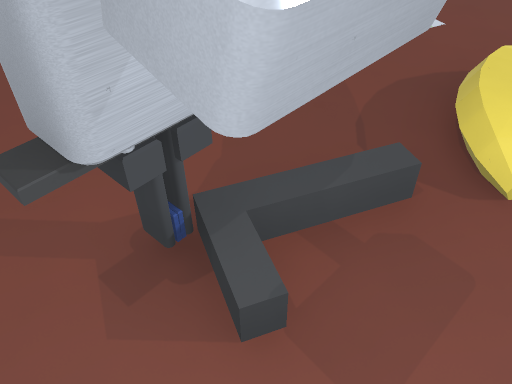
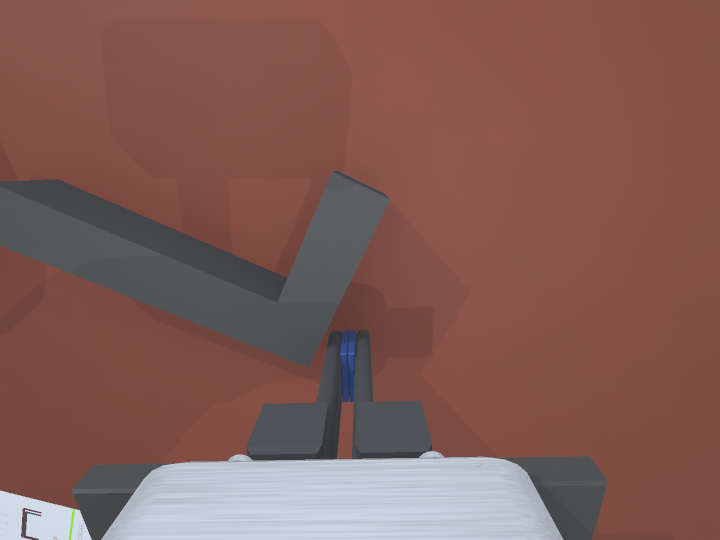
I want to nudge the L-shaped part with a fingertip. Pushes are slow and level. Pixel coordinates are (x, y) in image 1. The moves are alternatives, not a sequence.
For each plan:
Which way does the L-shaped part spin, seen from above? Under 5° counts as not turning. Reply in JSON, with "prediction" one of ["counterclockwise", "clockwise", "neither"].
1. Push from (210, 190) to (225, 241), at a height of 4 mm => {"prediction": "counterclockwise"}
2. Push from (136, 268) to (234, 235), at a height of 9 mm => {"prediction": "neither"}
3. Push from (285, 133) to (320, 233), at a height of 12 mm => {"prediction": "clockwise"}
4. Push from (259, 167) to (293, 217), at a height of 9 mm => {"prediction": "neither"}
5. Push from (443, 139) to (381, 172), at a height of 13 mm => {"prediction": "neither"}
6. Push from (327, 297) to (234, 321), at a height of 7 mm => {"prediction": "clockwise"}
